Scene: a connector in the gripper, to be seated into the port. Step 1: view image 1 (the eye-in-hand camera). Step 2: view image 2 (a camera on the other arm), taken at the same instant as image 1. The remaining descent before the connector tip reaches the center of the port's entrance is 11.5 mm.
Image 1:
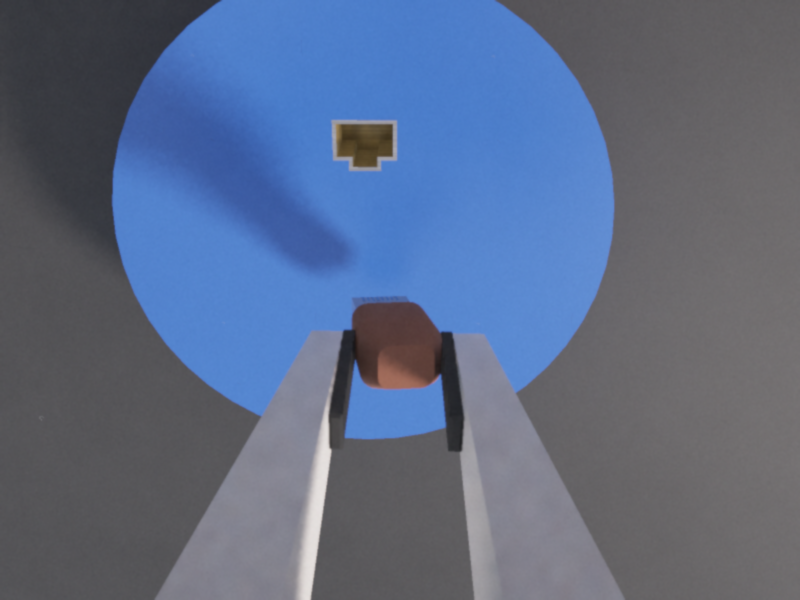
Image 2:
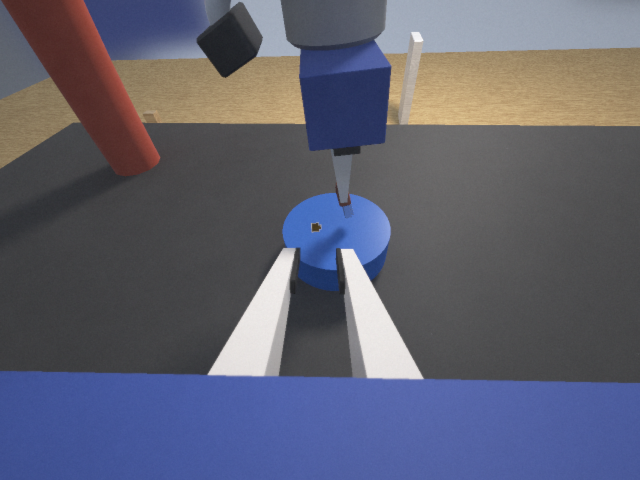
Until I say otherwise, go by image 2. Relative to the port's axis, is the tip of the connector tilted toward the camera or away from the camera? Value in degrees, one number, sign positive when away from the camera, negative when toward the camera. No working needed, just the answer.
-8
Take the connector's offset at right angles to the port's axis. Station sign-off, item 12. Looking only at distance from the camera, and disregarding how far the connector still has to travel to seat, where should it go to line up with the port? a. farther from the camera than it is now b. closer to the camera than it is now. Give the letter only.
b
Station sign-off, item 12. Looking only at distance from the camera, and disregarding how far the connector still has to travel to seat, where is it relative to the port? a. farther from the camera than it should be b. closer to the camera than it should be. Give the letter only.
a
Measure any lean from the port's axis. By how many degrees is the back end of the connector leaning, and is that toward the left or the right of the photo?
13°, toward the left.
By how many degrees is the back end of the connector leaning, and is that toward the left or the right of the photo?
13°, toward the left.
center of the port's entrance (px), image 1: [364, 140]
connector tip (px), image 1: [378, 311]
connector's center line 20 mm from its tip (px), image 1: [391, 337]
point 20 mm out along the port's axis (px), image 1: [359, 166]
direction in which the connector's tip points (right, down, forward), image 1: [-0.15, -0.23, 0.96]
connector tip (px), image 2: [348, 214]
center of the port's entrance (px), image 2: [315, 227]
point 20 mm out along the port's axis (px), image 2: [314, 212]
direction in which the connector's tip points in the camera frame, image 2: [0.27, 0.75, 0.60]
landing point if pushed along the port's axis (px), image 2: [347, 223]
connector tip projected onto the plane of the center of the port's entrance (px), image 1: [380, 288]
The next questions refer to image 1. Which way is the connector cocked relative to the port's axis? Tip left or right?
left
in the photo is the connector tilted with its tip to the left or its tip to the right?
left
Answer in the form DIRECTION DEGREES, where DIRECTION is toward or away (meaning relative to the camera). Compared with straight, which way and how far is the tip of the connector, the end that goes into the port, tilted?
away 13
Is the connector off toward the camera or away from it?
away
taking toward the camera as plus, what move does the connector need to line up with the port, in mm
+33.2 mm
